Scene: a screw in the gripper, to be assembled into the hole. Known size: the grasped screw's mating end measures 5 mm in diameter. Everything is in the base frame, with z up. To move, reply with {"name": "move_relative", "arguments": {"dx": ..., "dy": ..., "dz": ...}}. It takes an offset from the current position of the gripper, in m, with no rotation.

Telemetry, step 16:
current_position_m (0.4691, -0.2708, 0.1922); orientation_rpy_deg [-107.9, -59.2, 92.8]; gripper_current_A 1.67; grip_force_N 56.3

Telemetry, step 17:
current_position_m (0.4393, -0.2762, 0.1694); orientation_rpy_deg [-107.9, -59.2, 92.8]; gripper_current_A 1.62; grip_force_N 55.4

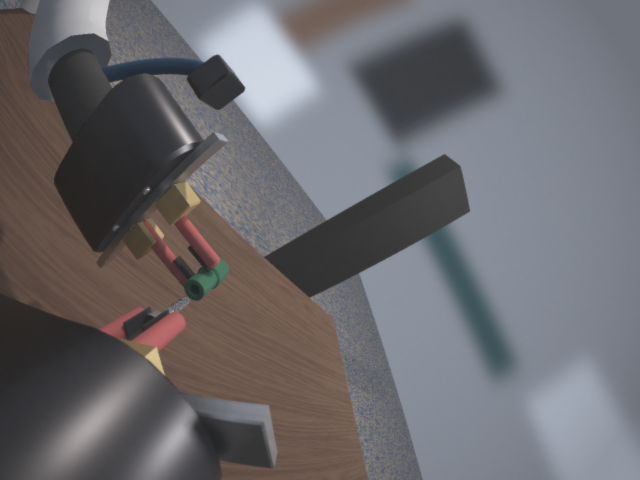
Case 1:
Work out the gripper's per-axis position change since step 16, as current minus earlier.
(-0.0298, -0.0054, -0.0228)

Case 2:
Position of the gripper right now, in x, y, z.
(0.4393, -0.2762, 0.1694)
